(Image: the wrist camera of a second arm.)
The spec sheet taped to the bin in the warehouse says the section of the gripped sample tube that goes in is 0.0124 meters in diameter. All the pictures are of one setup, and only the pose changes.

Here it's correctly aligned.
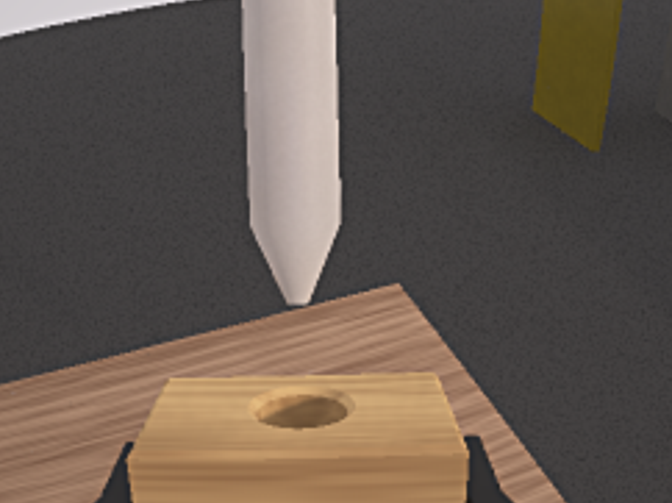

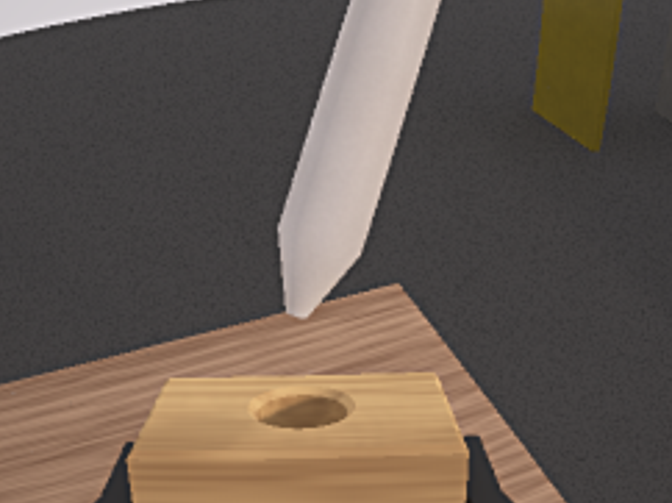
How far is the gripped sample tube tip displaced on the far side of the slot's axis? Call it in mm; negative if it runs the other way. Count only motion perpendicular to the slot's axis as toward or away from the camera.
1.8
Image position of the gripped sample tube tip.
(296, 315)

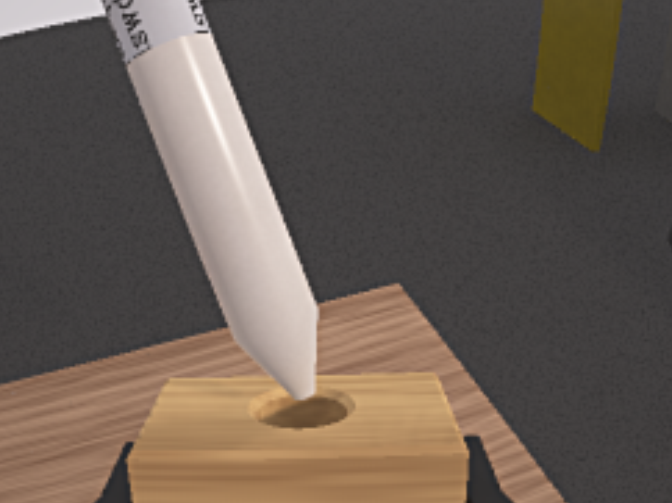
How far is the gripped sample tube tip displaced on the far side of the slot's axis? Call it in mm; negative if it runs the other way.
-3.2
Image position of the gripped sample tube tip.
(304, 395)

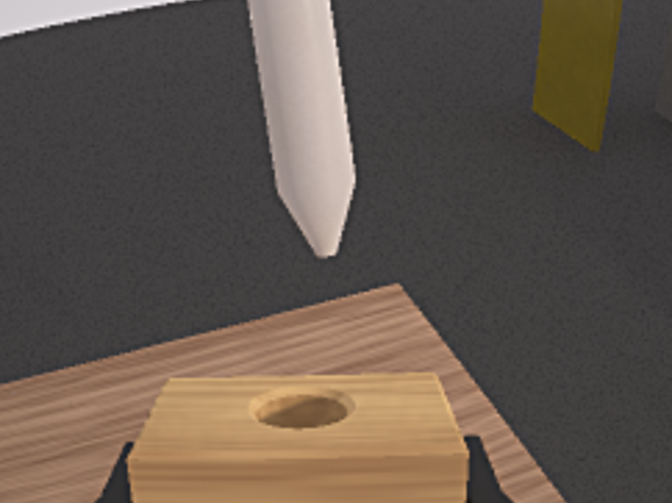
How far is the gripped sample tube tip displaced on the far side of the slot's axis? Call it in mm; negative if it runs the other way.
15.6
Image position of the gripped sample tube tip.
(326, 254)

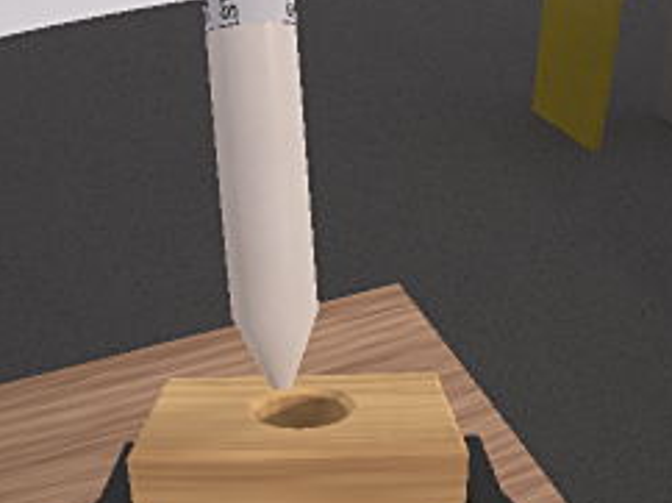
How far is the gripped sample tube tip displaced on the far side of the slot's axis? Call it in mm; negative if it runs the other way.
1.6
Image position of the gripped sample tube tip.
(281, 386)

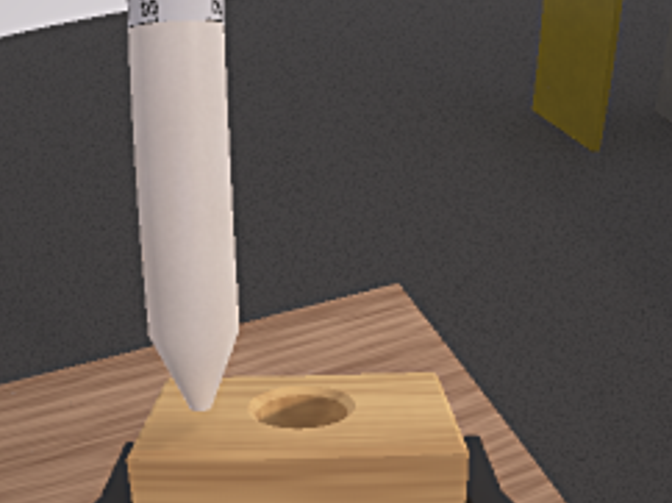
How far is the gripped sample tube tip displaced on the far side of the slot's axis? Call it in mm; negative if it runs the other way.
-4.5
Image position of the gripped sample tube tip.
(200, 407)

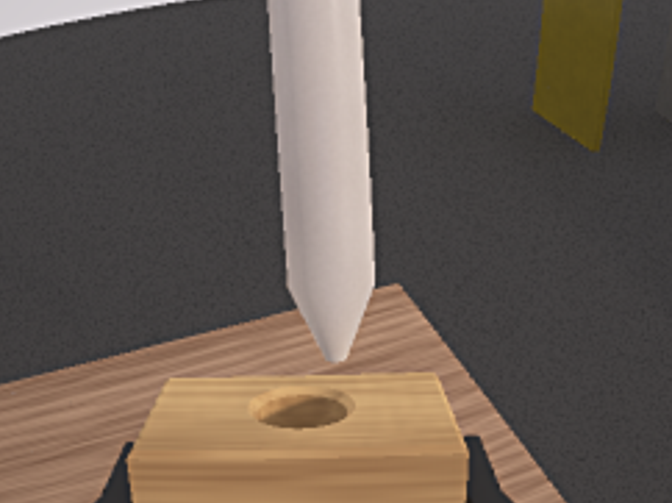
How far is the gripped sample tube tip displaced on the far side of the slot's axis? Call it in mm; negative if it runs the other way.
1.3
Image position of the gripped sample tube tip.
(335, 358)

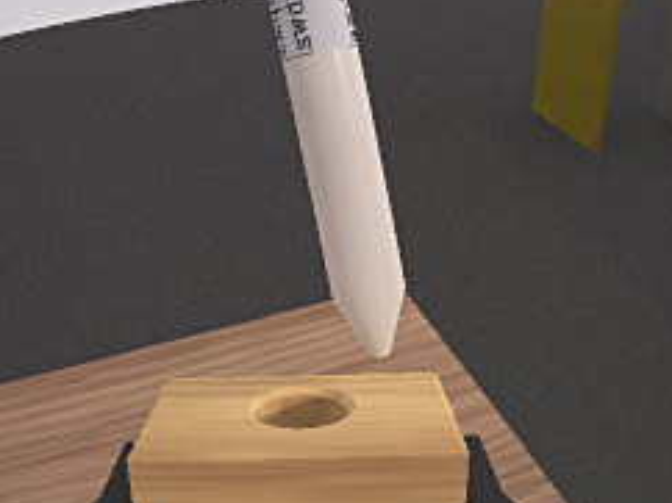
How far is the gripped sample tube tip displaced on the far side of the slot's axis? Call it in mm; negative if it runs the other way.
20.7
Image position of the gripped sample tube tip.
(380, 354)
